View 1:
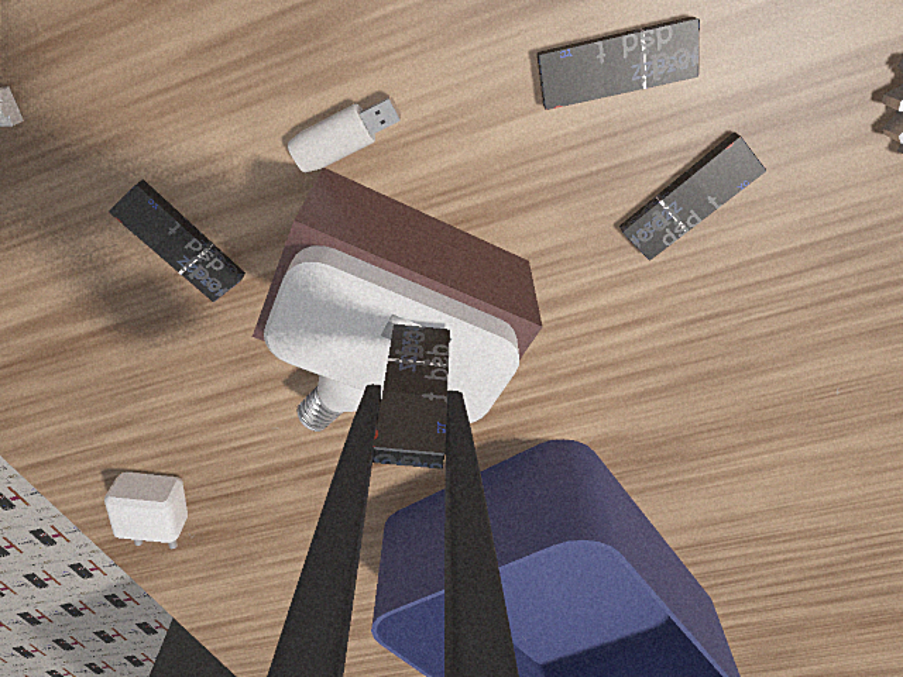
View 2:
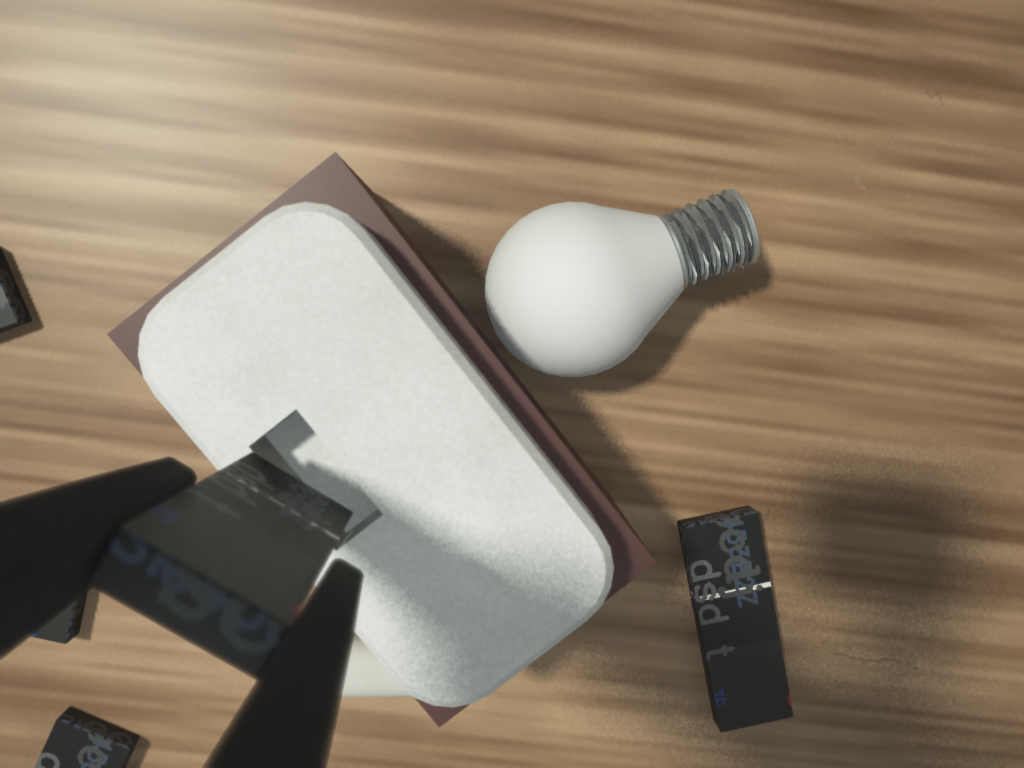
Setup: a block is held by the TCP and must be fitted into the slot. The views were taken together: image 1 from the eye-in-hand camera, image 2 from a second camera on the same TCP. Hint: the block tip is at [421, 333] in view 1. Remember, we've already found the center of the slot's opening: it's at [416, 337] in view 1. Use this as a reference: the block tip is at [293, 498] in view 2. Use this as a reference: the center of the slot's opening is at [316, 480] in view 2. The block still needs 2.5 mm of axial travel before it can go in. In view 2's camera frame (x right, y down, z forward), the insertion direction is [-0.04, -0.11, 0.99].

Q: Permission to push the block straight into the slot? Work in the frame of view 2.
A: Not yet. Swing the block's back end 2.2° left and 2.9° down in the image, pivoting on its leading end. Roll it 19.7° clockwise, as seen from its back end. Shift the block 3.1 mm right and 2.2 mm up in the image. Then guide it straight in.
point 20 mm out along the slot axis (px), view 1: [412, 375]
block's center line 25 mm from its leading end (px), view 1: [415, 386]
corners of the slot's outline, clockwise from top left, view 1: [391, 313], [452, 338], [439, 359], [380, 335]
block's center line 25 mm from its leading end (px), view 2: [256, 536]
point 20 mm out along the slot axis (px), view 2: [286, 513]
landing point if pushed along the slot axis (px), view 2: [296, 494]
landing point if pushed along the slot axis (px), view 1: [421, 328]
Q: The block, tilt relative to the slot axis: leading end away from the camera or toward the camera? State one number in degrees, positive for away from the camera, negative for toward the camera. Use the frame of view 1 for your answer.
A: -3.6
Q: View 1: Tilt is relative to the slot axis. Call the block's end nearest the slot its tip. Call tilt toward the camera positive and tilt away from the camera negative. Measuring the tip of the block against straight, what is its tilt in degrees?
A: +3.6°
